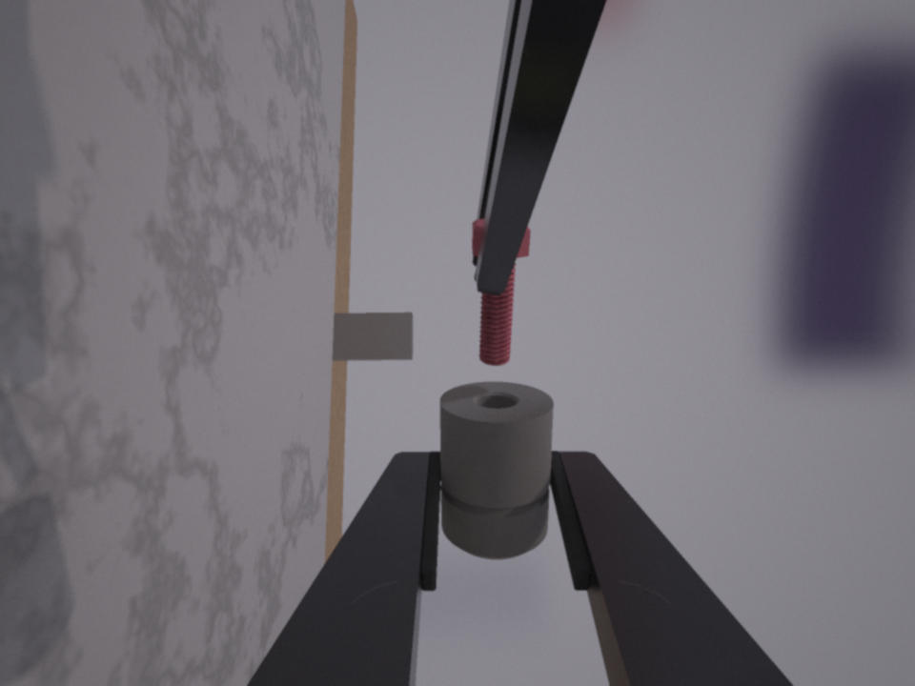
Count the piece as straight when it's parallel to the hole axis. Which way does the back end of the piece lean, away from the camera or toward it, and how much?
Toward the camera, 11 degrees.
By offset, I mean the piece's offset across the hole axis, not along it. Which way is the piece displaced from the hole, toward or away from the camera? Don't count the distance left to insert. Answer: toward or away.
away
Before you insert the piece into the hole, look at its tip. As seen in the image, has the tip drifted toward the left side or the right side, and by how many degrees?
The left side, 2 degrees
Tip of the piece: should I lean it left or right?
Right.
